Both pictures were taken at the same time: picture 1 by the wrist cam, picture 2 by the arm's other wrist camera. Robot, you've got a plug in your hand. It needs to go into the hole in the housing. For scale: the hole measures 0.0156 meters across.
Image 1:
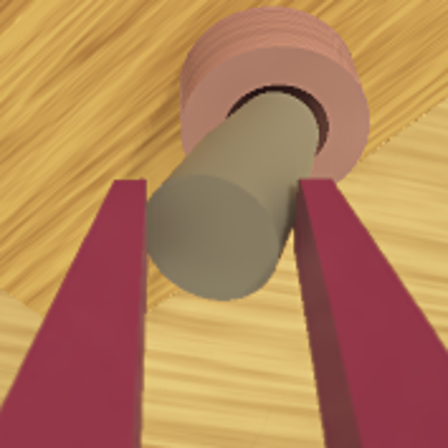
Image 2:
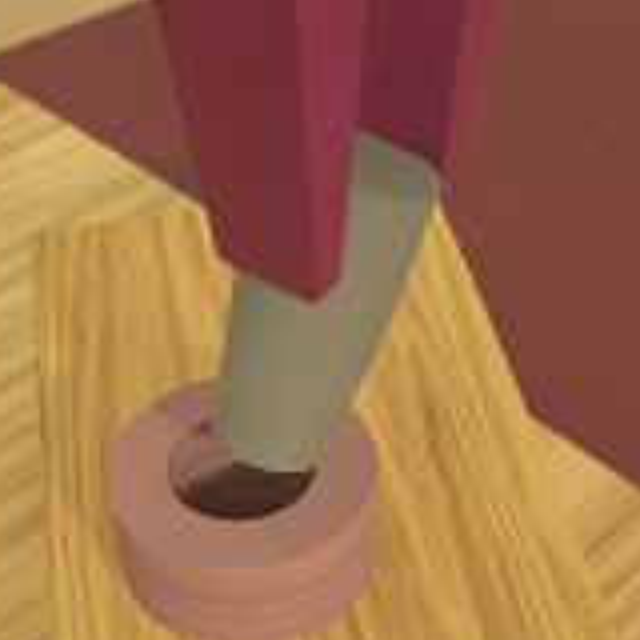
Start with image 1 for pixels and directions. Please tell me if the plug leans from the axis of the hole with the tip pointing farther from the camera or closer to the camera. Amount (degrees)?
12° farther

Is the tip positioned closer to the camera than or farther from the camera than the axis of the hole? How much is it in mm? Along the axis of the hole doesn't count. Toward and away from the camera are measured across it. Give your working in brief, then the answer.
Image 1: tip at (277, 131), hole at (276, 130)
Image 2: tip at (268, 437), hole at (241, 464)
Let g be the gap along the axis, d the offset away from image 1's camera, and s the offset to the right in image 1
s ≈ 0.2 mm
In image 1 it looks 0.1 mm out along the axis: 0.56 g + 0.83 d = 0.1
In image 2 it looks 2.9 mm across the axis (right is positive): -0.88 d - 0.47 s = 2.9
Solving: g = 5.2 mm, d = -3.4 mm
Answer: 3.4 mm closer

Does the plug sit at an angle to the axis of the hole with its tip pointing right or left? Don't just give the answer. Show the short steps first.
Tip at (277, 131)
30 mm back along its center line: (210, 238)
If it were straight, that would be at (302, 277)
The difference has a component of 84.1 px left
At about 8.94 px/mm, that's 84.1 / 8.94 = 9.4 mm
Its tail end leans asin(9.4 / 30) = 18° that way, so its tip points right
Answer: Right

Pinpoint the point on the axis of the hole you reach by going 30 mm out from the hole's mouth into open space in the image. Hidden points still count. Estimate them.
(299, 268)

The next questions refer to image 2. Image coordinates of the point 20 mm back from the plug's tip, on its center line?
(324, 260)

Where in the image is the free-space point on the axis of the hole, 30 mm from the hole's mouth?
(217, 227)

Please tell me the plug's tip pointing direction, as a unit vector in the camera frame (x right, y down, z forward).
[-0.24, 0.82, 0.53]

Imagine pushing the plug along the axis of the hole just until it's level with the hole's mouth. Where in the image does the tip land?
(270, 474)

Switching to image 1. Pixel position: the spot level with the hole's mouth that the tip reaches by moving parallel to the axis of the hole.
(274, 111)

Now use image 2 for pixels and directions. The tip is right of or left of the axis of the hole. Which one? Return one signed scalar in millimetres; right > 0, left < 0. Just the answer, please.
2.9

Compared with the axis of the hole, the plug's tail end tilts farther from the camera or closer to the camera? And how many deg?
11° farther

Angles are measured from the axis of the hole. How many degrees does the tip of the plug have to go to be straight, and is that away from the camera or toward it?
11°, away from the camera
